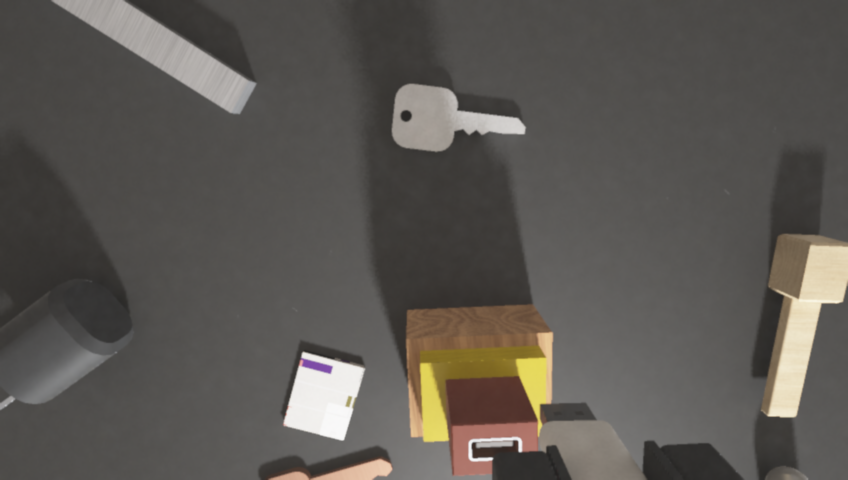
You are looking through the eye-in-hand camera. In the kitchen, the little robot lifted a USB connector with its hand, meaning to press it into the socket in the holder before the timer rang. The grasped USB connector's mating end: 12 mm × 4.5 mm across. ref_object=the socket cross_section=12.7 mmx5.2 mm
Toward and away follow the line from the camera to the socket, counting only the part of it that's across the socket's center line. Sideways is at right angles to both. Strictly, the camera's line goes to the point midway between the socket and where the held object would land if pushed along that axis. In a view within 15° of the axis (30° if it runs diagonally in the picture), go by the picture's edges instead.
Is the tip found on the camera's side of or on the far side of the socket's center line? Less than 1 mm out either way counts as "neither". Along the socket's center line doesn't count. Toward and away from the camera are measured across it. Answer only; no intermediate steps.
camera's side

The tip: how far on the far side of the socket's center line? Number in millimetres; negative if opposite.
-5

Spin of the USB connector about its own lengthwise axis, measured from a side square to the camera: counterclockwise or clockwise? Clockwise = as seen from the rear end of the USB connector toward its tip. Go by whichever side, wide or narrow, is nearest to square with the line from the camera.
clockwise

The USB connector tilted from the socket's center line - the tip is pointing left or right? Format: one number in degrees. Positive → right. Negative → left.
1

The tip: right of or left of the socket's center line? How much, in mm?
20 mm right

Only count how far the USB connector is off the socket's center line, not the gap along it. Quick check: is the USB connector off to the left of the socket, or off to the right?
It's off to the right.

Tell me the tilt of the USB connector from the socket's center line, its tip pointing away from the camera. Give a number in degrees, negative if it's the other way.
5

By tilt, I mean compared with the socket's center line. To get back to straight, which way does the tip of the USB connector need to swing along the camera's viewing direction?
Toward the camera

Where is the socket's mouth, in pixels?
(495, 449)

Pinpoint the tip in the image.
(562, 410)

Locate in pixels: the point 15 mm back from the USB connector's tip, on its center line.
(578, 442)

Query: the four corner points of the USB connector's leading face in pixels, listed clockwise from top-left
(539, 403), (586, 402), (586, 418), (539, 419)

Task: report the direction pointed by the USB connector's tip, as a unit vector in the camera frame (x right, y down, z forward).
[0.03, -0.14, 0.99]

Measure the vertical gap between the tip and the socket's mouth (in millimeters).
2

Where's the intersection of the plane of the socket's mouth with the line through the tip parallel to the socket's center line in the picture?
(561, 407)
